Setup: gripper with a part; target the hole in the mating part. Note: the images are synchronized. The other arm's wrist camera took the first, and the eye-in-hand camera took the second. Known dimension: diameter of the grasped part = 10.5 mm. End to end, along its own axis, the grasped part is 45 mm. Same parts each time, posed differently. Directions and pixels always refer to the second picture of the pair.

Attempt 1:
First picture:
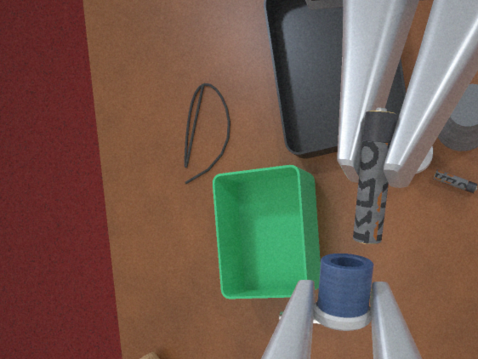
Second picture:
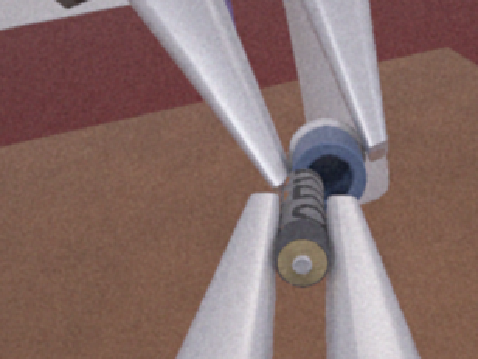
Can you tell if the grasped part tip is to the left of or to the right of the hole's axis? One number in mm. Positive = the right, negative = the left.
-7

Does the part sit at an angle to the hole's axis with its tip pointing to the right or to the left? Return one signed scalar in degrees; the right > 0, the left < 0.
0

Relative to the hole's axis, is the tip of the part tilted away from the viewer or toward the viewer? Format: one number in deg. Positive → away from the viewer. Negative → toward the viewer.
0

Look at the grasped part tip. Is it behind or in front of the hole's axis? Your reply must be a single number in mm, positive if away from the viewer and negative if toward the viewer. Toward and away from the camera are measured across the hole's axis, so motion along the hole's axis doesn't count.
-1

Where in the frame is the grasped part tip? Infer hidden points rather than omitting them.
(302, 187)

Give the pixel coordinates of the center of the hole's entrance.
(329, 179)

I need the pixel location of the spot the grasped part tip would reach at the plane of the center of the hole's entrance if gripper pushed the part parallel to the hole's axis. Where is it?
(302, 176)

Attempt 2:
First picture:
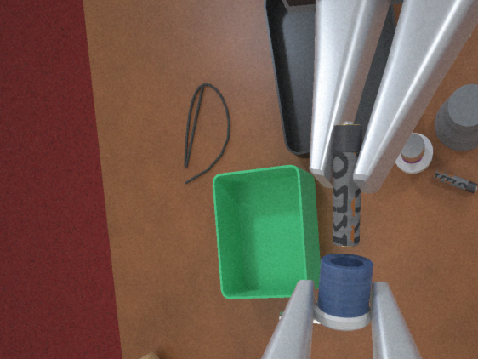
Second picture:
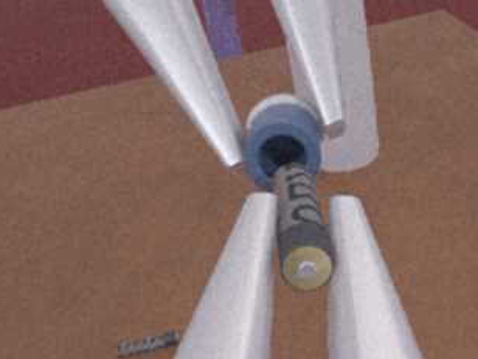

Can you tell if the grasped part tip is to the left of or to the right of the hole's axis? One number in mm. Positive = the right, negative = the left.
+3

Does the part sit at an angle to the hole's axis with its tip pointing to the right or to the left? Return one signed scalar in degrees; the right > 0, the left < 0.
-5

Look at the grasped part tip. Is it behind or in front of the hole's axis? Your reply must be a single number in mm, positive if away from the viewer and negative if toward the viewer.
+4

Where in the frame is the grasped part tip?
(292, 182)

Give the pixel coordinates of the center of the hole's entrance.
(282, 159)

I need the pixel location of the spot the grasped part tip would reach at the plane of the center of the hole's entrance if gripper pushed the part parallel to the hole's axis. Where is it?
(293, 175)

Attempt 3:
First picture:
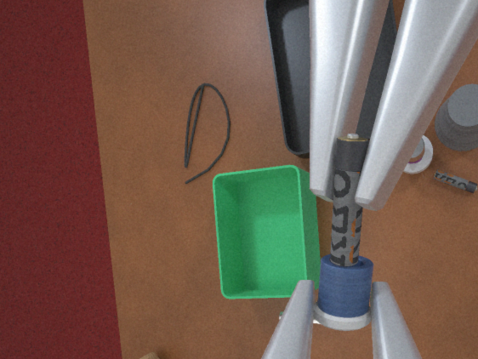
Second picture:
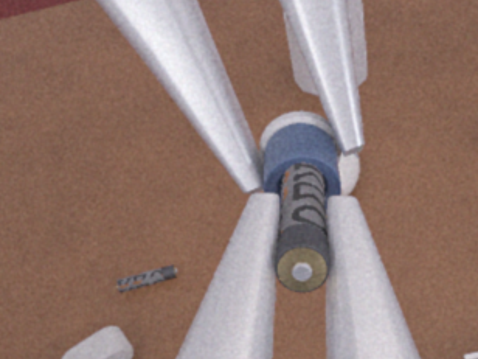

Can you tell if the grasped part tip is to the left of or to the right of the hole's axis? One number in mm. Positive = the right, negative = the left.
0

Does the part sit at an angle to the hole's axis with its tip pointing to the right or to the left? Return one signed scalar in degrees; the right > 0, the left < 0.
+2

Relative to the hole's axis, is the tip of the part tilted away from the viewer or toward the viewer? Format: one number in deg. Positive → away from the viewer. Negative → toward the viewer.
+9

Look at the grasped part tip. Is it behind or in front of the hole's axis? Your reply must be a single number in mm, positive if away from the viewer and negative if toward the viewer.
-3

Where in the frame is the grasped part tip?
(303, 181)

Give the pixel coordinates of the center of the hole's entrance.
(302, 190)

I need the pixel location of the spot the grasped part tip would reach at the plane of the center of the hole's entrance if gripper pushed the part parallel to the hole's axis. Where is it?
(302, 179)
